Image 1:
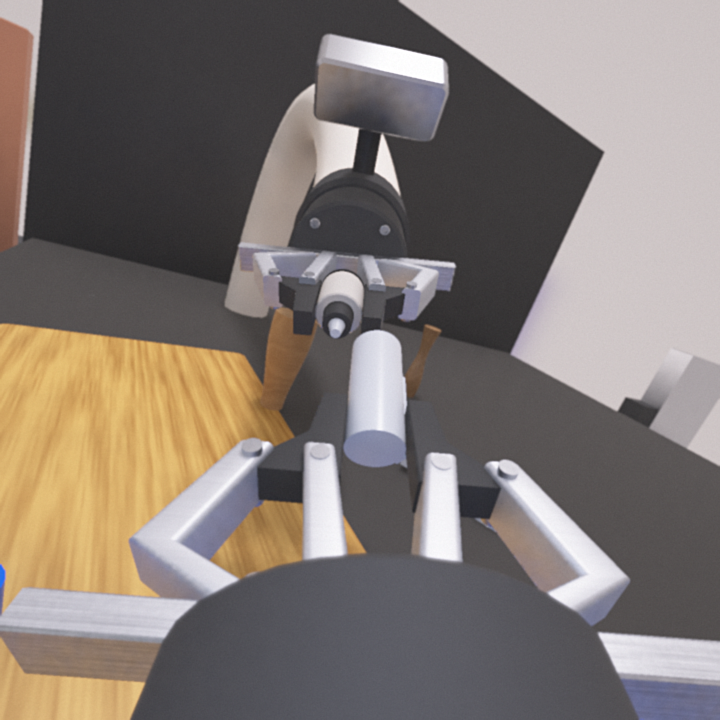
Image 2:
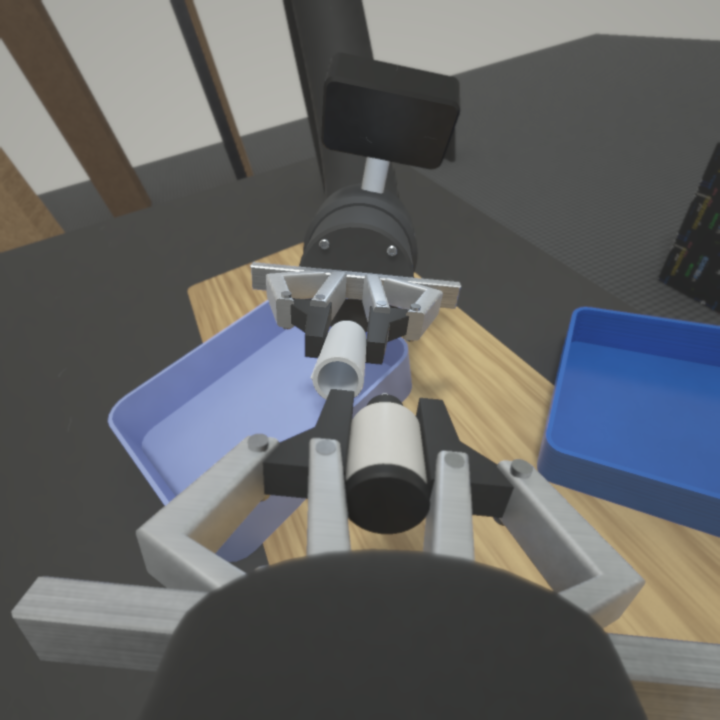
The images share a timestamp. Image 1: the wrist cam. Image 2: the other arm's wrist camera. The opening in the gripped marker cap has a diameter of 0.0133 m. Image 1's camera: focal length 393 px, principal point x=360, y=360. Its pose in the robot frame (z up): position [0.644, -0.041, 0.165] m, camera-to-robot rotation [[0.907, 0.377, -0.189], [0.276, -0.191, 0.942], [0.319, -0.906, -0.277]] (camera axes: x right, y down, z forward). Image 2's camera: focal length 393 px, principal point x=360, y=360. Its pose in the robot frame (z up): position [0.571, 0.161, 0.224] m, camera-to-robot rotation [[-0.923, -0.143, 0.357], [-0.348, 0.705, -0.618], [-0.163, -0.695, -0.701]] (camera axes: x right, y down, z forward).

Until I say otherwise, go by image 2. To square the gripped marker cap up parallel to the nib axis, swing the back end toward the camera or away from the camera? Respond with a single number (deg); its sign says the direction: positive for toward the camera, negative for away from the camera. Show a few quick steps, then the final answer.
Leading end at x=338, y=380
30 mm back along its center line: x=344, y=349
If it were straight, that would be at x=345, y=339
The difference has a component of 9.8 px away from the camera
At about 2.27 px/mm, that's 9.8 / 2.27 = 4.3 mm
Its back end leans asin(4.3 / 30) = 8° that way, so its leading end points toward the camera
Final answer: 8
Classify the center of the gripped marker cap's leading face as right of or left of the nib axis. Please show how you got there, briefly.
Leading end at x=338, y=380, nib at x=384, y=398
Gap along the axis ≈ 7.9 mm
Pushed straight on, it lands at x=335, y=394
Its miss has a component of 49.6 px left
Scale that way ≈ 3.27 px/mm
Offset = 49.6 / 3.27 = 15.2 mm
Final answer: left
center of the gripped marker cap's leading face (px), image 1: x=376, y=349
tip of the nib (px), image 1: x=335, y=333
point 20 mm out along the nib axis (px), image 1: x=330, y=364
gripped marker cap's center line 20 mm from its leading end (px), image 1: x=375, y=390
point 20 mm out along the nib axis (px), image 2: x=384, y=365
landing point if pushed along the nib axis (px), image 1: x=376, y=337
